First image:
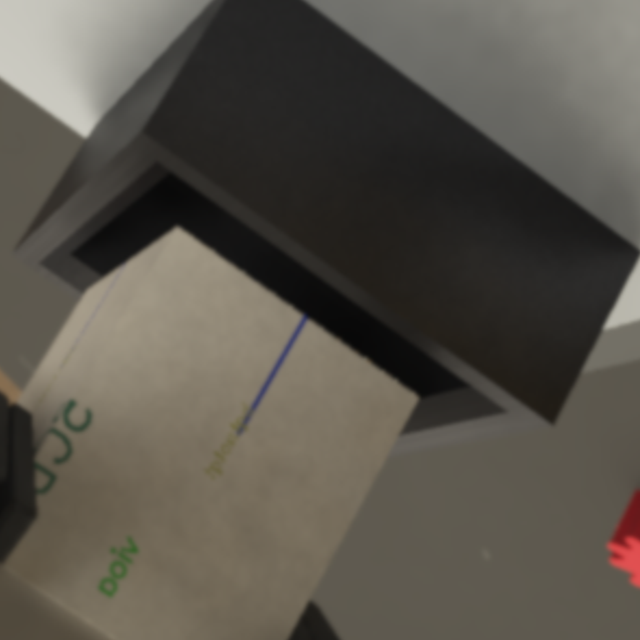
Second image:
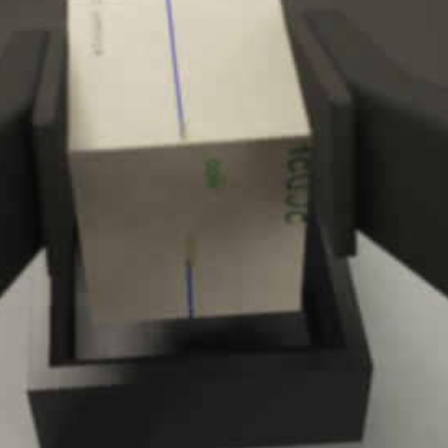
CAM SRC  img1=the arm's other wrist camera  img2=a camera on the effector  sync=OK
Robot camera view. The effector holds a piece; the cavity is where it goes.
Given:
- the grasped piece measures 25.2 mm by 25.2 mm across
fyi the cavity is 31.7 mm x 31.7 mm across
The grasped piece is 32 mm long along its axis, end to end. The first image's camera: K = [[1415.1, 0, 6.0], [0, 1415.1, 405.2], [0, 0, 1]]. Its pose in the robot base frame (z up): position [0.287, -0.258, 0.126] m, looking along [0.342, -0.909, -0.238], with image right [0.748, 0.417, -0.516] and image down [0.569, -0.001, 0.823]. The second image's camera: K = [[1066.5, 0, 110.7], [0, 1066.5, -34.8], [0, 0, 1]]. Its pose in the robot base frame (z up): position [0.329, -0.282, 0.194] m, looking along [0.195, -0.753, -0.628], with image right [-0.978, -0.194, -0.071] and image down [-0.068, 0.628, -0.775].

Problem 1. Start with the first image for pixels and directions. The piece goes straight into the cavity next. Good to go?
Yes. It's lined up and straight, so push it straight in.
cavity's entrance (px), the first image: (247, 329)
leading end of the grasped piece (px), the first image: (240, 338)
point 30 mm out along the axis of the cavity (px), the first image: (83, 607)
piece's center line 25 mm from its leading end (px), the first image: (103, 570)
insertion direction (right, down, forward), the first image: [0.52, -0.82, 0.24]
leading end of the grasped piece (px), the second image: (187, 232)
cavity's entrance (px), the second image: (184, 235)
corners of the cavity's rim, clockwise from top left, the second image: (66, 152), (285, 136), (327, 334), (65, 351)
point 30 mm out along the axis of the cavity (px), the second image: (177, 73)
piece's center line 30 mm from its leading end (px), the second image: (180, 69)
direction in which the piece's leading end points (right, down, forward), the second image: [0.07, 0.78, 0.63]
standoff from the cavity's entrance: 1 mm
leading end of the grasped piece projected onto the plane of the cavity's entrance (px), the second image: (187, 239)
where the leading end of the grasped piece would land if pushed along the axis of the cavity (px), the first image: (247, 326)
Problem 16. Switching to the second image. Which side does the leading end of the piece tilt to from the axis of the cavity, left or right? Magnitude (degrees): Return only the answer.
0 degrees
